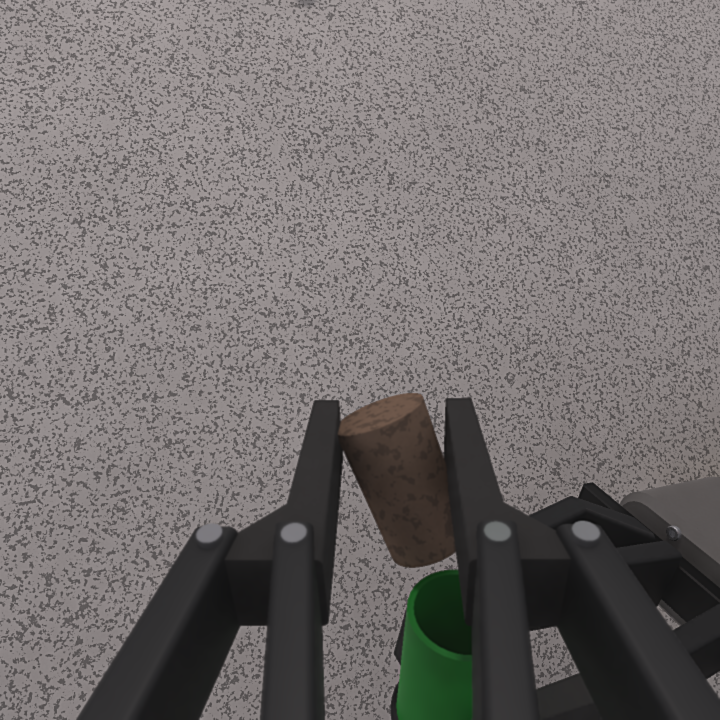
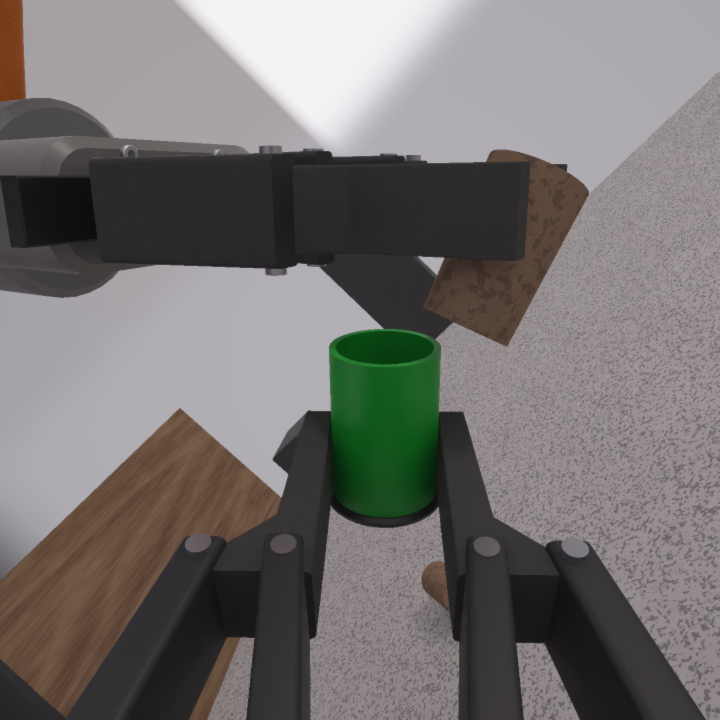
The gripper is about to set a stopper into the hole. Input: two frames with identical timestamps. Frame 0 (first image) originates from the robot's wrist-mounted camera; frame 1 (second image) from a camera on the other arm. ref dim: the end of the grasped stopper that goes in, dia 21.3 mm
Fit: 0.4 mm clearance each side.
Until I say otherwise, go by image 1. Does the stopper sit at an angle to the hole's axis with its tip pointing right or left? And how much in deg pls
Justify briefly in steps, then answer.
Tip at [429, 542]
30 mm back along its center line: [386, 434]
If it were straight, that would be at [441, 444]
The difference has a component of 58.0 px left
At about 4.33 px/mm, that's 58.0 / 4.33 = 13.4 mm
Its tail end leans asin(13.4 / 30) = 27° that way, so its tip points right
Answer: 27 degrees right
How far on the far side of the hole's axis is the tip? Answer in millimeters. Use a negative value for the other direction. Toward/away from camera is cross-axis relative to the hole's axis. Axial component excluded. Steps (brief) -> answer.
Image 1: tip at [429, 542], hole at [461, 612]
Image 2: tip at [464, 327], hole at [384, 346]
Let g be the gap along the axis, d the offset away from image 1's camera, and s the offset to the right in image 1
s ≈ -9.8 mm
In image 1 it looks 13.9 mm out along the axis: 0.65 g + 0.76 d + 0.04 s = 13.9
In image 2 it looks 4.2 mm out along the axis: 0.94 g - 0.21 d - 0.26 s = 4.2
Solving: g = 5.0 mm, d = 14.5 mm
Answer: 14.5
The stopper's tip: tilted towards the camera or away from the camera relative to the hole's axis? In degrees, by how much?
12 degrees towards
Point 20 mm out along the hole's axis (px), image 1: [472, 548]
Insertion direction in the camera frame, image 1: [-0.04, 0.88, 0.48]
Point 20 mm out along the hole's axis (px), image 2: [384, 258]
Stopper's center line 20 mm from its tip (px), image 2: [505, 242]
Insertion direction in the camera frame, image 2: [0.01, 0.93, 0.36]
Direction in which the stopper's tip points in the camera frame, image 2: [-0.42, 0.90, 0.11]
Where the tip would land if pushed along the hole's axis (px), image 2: [463, 348]
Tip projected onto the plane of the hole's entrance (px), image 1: [428, 557]
